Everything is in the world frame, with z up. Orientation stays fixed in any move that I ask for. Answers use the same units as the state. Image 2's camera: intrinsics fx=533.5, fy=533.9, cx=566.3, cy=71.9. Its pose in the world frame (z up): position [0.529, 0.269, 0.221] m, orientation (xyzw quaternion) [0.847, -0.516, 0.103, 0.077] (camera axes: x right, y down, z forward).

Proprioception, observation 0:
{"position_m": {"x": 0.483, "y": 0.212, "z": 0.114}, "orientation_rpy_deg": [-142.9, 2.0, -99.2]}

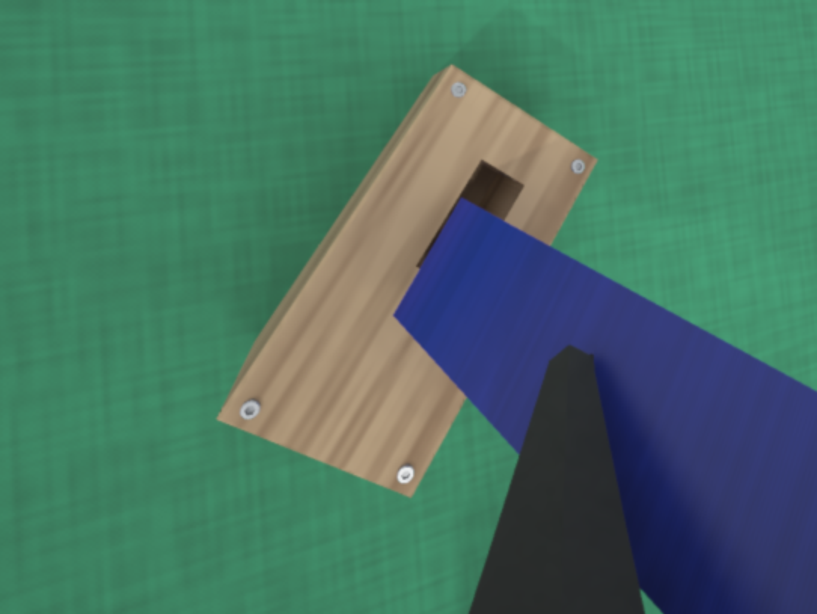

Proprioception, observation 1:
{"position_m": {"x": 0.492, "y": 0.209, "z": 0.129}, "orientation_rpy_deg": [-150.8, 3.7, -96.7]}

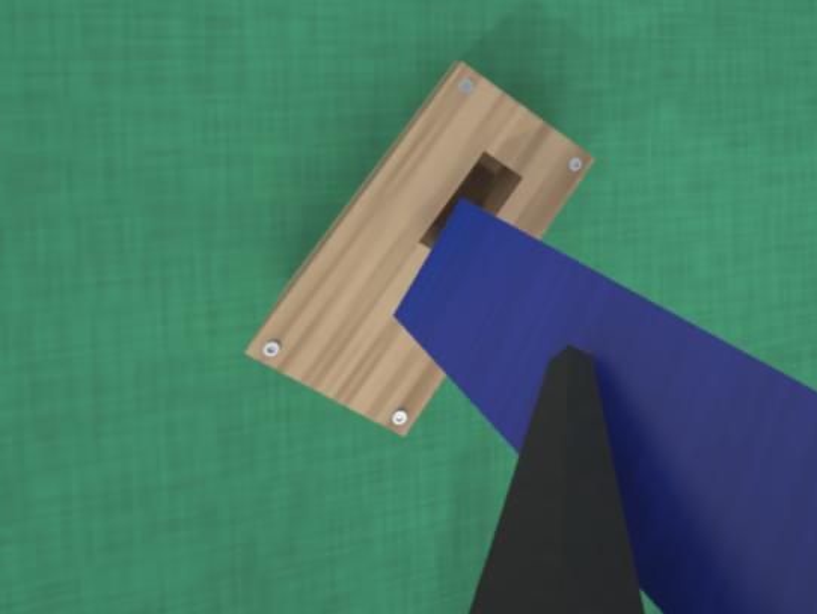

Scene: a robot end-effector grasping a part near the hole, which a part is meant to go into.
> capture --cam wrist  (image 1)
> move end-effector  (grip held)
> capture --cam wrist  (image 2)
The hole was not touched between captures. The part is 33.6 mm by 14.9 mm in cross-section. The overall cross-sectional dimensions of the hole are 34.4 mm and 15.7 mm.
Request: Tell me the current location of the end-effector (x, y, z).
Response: {"x": 0.492, "y": 0.209, "z": 0.129}

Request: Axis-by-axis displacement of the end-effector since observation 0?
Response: {"x": 0.009, "y": -0.003, "z": 0.015}

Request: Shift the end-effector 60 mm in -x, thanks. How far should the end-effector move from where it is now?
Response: {"x": -0.060, "y": 0.000, "z": 0.000}
